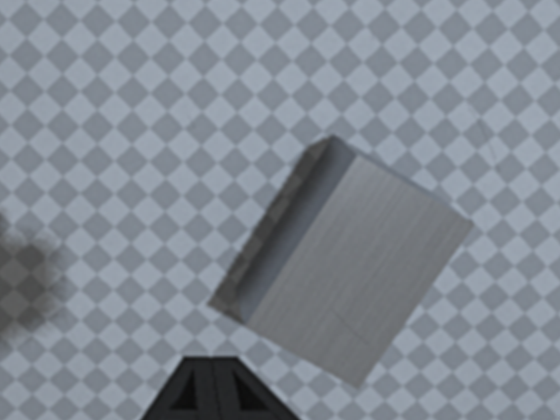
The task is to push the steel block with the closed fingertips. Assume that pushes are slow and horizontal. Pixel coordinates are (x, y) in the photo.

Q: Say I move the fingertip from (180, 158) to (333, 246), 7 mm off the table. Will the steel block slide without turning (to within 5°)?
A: Yes
